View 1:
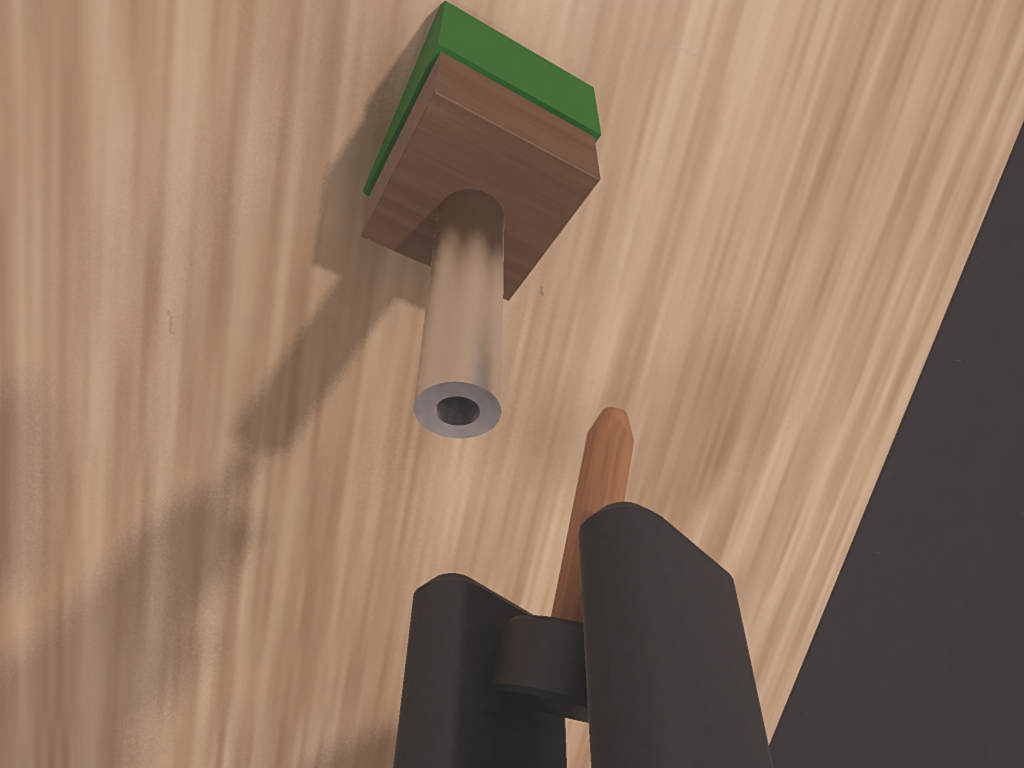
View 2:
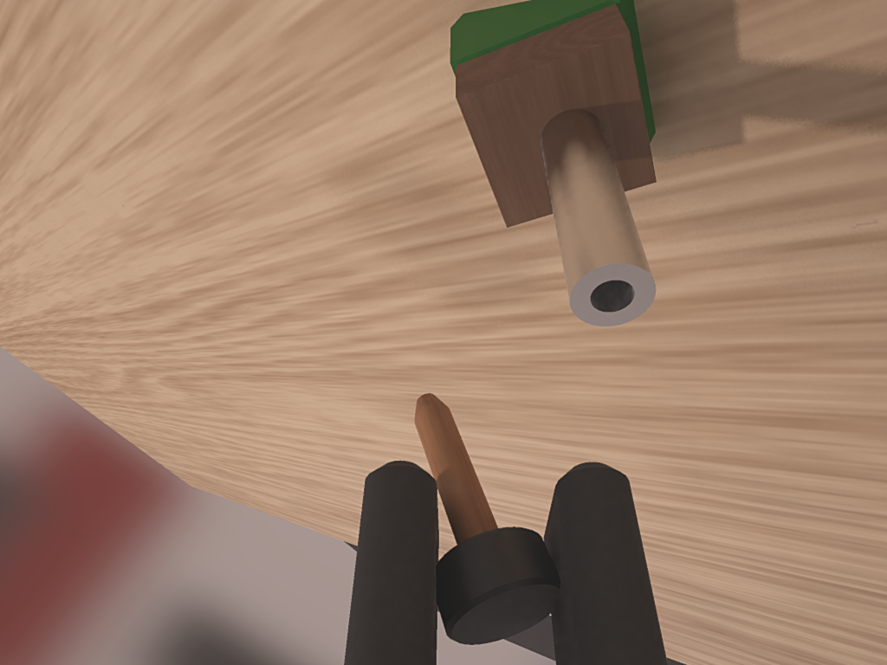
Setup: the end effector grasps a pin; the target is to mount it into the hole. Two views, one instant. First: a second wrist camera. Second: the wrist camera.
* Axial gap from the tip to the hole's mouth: 17.5 mm
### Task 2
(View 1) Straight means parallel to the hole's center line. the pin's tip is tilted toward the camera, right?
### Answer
yes
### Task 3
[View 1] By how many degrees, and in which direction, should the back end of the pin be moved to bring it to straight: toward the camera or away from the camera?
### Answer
13°, toward the camera
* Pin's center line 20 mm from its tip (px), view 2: (473, 526)
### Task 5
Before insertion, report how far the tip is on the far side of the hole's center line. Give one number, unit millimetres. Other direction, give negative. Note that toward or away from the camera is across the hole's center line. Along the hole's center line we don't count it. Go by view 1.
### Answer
-20.0
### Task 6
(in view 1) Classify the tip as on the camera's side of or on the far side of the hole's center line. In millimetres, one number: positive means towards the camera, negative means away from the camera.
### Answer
20.0
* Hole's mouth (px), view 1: (457, 411)
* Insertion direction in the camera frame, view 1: [0.00, -0.74, 0.67]
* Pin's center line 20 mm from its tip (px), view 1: (582, 592)
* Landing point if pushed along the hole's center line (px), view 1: (601, 307)
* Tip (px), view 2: (426, 400)
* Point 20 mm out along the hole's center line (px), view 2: (638, 399)
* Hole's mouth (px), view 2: (612, 296)
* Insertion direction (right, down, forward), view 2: [0.02, -0.71, 0.70]
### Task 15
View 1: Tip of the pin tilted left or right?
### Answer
Right
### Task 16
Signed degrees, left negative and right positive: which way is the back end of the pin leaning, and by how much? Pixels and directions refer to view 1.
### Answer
-13°
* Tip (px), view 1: (614, 413)
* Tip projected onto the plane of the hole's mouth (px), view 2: (430, 312)
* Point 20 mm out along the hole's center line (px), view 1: (449, 530)
